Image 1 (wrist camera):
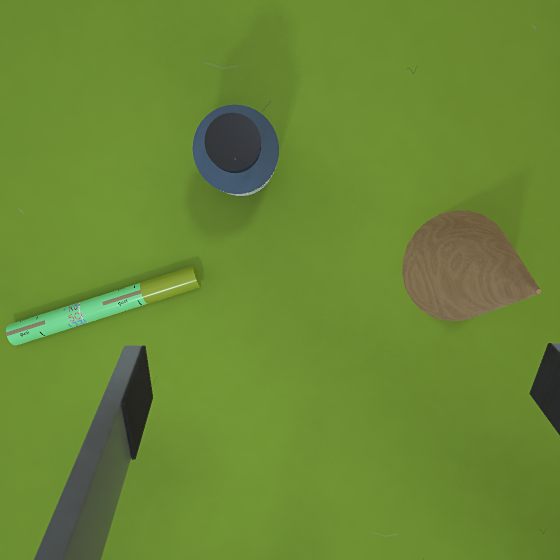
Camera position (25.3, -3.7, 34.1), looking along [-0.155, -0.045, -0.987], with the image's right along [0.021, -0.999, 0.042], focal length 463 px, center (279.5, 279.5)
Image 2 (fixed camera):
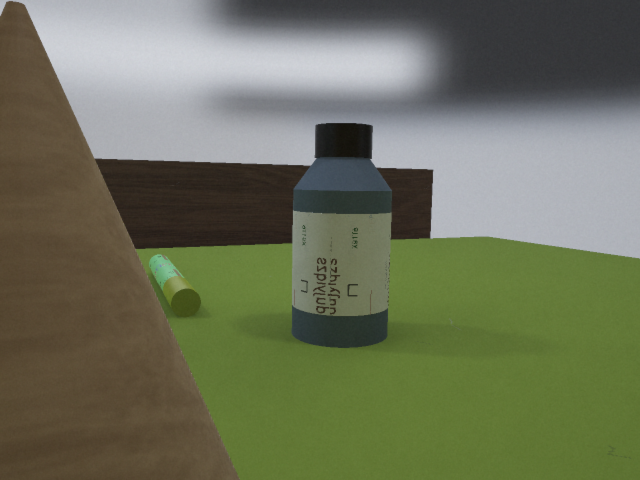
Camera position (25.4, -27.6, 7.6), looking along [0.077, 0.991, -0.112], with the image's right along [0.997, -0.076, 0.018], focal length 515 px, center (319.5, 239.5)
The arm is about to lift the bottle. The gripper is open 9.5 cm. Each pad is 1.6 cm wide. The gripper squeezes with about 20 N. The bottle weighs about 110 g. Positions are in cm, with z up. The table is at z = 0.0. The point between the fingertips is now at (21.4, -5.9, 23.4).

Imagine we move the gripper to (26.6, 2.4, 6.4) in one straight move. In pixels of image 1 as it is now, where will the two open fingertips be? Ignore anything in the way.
(71, 182) and (237, 183)

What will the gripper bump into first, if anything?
The bottle
